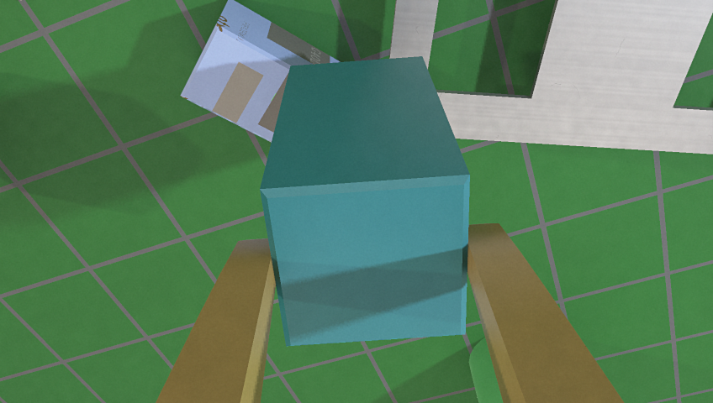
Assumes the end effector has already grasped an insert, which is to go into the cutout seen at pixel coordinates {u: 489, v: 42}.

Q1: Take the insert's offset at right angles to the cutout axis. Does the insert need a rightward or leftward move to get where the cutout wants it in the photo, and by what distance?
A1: Rightward, 43 mm
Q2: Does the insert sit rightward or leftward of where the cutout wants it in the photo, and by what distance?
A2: Leftward, 43 mm
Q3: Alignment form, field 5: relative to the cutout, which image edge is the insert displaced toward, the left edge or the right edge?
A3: Left edge
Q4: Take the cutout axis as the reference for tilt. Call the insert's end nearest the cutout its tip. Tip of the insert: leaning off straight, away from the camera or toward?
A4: Away
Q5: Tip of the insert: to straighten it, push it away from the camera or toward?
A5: Toward
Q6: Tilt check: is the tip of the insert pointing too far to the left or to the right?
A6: left
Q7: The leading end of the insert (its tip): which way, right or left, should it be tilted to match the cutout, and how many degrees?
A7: Right, 2°
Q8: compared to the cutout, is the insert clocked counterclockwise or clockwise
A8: counterclockwise
